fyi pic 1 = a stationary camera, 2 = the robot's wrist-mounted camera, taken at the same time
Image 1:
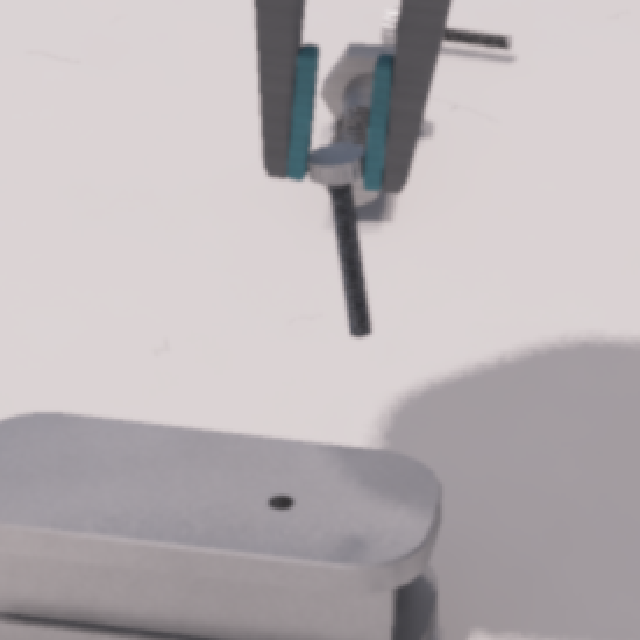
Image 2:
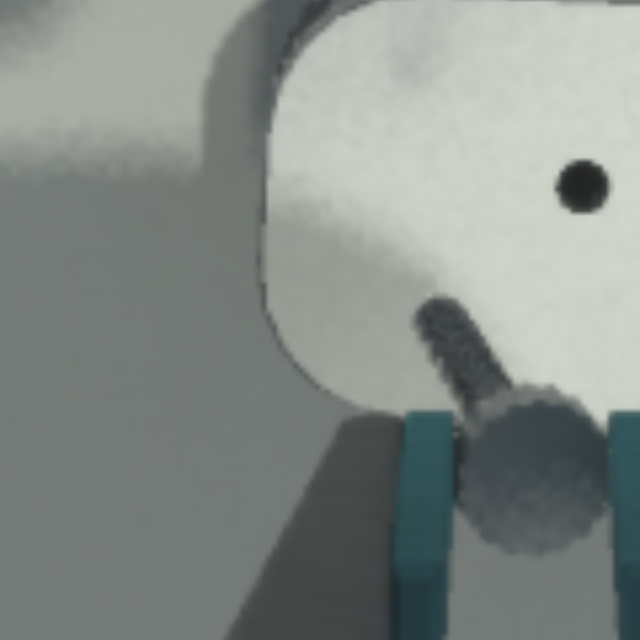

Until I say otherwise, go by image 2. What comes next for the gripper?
Swing the gripped part's tail end 8.8° to the left and 2.9° toward the top of the picture, pivoting on its tip. Move the gripped part 9.5 mm to the right and 2.2 mm toward the top of the picture. Then push it straight in.
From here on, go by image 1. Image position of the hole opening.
[281, 502]
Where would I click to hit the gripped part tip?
[361, 333]
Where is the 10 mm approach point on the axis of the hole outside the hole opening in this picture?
[281, 436]
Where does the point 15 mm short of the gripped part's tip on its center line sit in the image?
[345, 224]
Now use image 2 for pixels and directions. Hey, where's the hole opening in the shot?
[583, 187]
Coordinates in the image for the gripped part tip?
[439, 321]
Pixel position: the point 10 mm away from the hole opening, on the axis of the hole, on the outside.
[596, 220]
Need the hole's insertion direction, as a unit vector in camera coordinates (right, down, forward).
[-0.06, -0.03, 1.00]
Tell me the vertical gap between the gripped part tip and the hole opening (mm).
24.8 mm
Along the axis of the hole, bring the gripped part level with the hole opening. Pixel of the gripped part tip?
[429, 224]
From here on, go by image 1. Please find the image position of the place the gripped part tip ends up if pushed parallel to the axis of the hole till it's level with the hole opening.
[357, 499]
